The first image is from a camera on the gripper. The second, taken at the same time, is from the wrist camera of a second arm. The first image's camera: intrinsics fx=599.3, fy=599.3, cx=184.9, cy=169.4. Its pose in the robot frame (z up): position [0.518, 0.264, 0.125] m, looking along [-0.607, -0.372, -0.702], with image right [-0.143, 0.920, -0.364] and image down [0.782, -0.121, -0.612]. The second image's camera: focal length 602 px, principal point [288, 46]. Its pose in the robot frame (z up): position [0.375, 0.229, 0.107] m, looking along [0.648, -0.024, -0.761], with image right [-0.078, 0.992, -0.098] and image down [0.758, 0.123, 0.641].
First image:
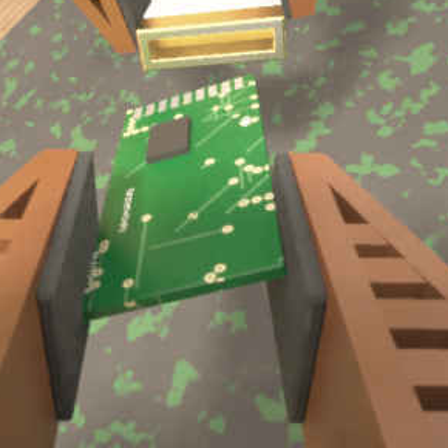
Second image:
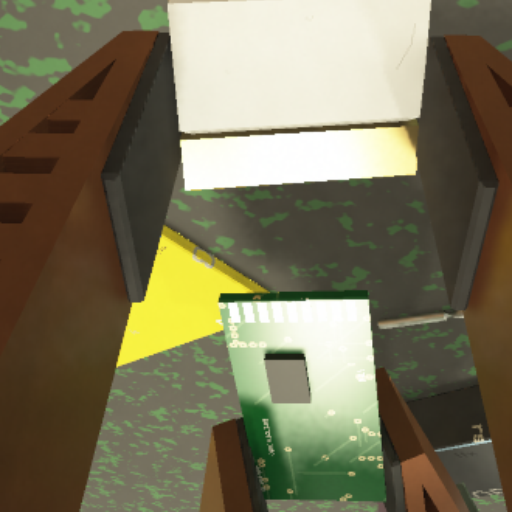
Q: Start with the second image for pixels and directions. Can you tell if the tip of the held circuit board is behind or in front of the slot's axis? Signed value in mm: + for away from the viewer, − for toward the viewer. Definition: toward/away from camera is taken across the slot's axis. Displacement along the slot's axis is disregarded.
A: -0.4
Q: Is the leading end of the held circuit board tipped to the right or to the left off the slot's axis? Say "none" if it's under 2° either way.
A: Left
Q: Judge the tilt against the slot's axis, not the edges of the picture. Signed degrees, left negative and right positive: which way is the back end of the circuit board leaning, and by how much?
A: +6°
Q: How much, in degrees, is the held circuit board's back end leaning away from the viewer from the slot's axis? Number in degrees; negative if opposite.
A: -1
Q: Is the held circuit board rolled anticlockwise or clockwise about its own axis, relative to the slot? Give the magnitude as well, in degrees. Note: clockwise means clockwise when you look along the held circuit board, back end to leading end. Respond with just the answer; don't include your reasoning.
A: 11° anticlockwise
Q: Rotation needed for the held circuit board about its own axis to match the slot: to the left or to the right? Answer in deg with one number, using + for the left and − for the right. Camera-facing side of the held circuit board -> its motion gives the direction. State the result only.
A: -11
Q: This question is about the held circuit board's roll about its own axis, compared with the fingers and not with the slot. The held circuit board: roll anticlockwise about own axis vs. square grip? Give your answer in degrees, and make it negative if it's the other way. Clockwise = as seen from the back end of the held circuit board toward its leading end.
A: 20
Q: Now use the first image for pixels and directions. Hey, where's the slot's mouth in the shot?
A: [210, 45]
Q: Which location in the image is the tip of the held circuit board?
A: [190, 96]
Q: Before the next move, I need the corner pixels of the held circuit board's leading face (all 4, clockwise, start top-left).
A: [127, 110], [253, 72], [255, 82], [131, 119]
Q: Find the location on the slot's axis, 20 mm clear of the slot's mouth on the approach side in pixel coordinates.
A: [197, 95]
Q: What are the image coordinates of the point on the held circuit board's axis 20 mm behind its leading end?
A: [186, 164]
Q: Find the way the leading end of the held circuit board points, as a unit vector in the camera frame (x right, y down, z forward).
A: [0.03, -0.53, 0.85]
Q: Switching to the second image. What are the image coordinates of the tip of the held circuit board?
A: [292, 295]
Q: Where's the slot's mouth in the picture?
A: [298, 164]
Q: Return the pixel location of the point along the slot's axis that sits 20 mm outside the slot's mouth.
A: [299, 288]
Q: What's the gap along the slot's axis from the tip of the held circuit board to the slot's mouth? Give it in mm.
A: 20.7 mm
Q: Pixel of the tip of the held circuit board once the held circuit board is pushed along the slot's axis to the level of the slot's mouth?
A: [290, 166]
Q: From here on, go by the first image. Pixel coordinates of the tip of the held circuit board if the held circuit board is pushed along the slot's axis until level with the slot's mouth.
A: [204, 44]
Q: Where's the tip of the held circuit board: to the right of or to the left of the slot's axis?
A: Left
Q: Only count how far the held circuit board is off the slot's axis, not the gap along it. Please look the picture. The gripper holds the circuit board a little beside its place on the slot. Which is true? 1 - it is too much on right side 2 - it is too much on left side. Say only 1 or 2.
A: 2
